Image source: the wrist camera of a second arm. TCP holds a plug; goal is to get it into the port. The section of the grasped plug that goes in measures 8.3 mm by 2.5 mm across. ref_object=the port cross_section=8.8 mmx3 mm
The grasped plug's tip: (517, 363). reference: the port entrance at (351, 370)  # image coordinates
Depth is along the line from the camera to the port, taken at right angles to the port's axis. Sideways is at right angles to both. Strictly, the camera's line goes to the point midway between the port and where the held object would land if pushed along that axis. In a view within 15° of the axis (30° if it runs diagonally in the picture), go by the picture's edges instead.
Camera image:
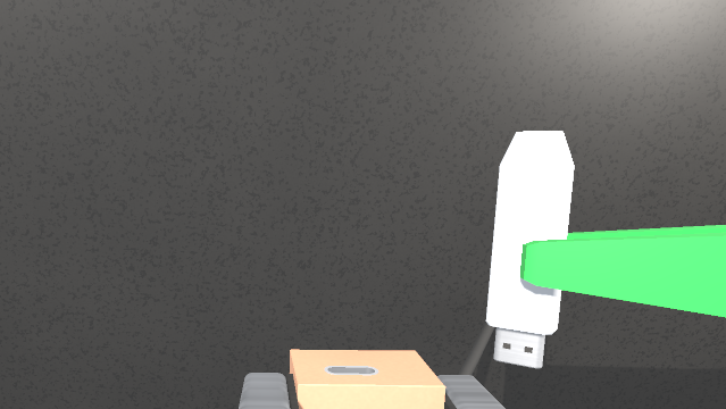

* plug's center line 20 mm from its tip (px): (527, 259)
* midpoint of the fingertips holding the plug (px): (514, 258)
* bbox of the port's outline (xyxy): [327, 367, 375, 373]
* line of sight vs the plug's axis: 75°
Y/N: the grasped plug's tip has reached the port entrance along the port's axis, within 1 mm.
yes
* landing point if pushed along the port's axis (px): (516, 367)
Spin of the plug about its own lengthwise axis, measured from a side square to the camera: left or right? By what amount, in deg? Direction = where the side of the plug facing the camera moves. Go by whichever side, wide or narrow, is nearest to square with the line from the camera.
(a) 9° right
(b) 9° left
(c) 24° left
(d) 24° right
b
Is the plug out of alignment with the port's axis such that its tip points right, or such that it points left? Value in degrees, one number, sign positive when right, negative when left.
0
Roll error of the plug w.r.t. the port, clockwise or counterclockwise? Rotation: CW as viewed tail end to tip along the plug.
clockwise
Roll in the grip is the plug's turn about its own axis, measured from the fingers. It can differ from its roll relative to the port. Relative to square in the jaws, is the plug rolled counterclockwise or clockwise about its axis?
clockwise
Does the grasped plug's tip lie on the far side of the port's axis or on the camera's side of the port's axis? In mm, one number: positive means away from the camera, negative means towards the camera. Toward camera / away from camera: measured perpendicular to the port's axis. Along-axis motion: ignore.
+12.8
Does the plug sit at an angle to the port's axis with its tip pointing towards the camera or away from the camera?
towards
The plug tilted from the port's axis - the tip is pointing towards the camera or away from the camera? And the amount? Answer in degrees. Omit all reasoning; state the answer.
5° towards
